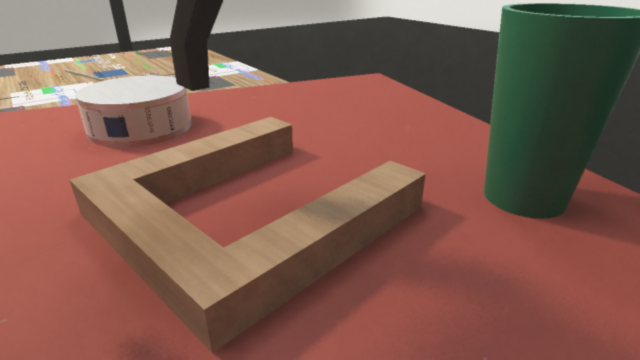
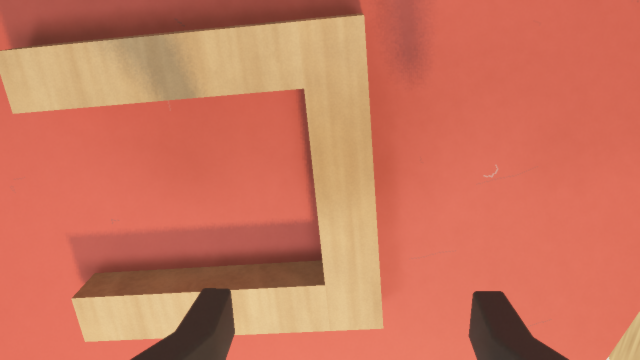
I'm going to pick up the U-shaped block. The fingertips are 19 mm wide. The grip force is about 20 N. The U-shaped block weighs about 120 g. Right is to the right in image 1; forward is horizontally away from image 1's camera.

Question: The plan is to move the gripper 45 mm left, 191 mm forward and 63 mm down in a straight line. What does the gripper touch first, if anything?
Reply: The can
